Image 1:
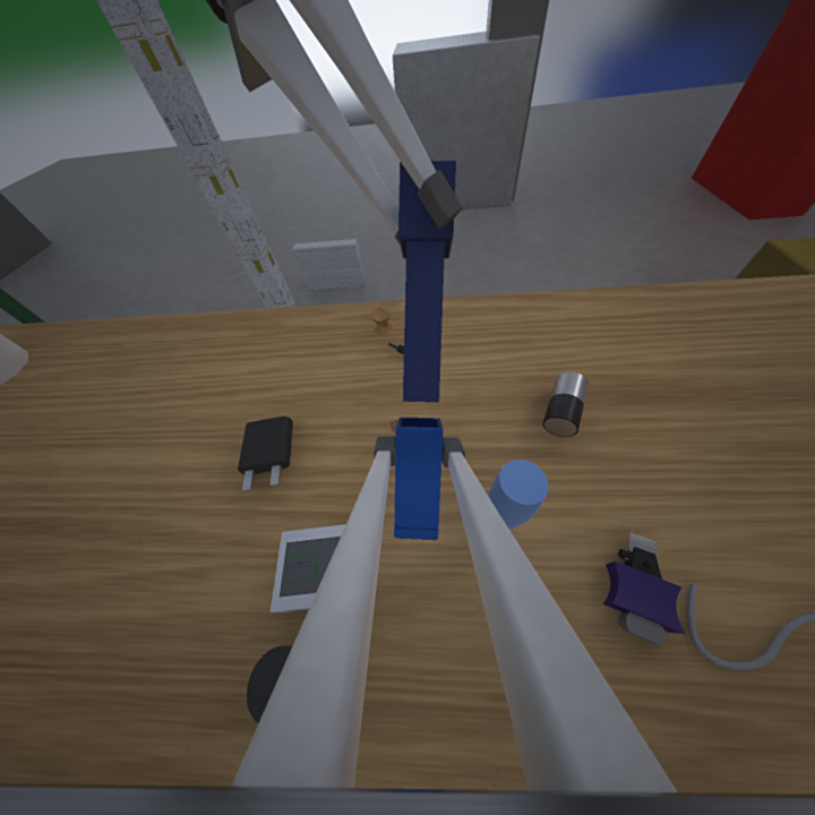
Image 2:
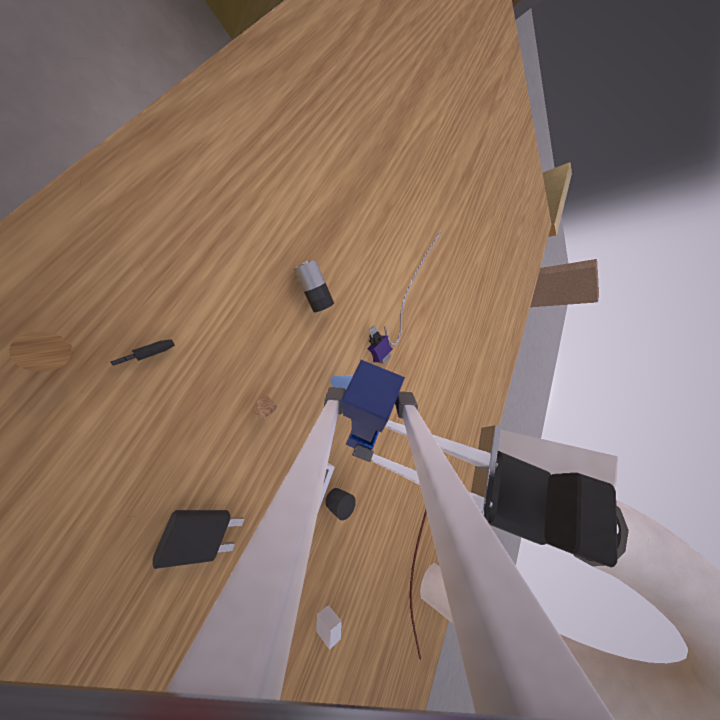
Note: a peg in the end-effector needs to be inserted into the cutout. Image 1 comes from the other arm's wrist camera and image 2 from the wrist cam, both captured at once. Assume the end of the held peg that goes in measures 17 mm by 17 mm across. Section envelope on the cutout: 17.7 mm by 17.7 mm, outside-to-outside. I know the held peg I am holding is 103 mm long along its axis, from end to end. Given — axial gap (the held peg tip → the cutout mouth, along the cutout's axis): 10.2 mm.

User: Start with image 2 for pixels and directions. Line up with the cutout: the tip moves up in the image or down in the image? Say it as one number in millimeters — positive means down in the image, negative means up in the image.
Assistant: 1.3
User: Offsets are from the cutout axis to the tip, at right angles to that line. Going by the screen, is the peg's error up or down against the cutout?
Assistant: The error is up on the screen.
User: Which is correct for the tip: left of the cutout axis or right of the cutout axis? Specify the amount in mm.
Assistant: left, 2.0 mm
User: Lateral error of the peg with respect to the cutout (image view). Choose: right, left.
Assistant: Left
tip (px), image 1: (421,400)
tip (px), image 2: (365,428)
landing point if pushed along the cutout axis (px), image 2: (363,430)
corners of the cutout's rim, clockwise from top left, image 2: (360,418), (379,426), (371,445), (352,437)
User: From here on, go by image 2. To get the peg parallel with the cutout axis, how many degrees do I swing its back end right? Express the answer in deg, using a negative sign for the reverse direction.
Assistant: 5.4
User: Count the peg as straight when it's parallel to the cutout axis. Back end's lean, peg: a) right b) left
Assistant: b
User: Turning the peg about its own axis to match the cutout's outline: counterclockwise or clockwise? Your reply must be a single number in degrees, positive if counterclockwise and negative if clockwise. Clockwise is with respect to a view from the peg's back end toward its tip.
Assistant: 1.2
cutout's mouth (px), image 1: (419,422)
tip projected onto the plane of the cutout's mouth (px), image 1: (420,421)
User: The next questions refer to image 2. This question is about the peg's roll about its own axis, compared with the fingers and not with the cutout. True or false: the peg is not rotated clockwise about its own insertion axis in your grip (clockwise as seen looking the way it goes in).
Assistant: False
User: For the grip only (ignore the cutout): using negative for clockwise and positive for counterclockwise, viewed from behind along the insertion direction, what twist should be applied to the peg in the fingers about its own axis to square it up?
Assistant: 20.3°
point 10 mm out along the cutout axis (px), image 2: (367,430)
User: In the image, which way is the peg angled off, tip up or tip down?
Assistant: Tip down
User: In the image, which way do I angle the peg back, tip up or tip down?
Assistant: Tip up
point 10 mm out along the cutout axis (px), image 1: (420,402)
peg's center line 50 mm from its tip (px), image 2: (368,414)
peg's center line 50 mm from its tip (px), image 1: (424,296)
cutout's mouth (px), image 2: (366,431)
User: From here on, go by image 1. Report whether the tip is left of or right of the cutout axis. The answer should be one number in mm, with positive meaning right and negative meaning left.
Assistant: 0.4
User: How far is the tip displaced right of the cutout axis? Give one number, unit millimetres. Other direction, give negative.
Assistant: 0.4
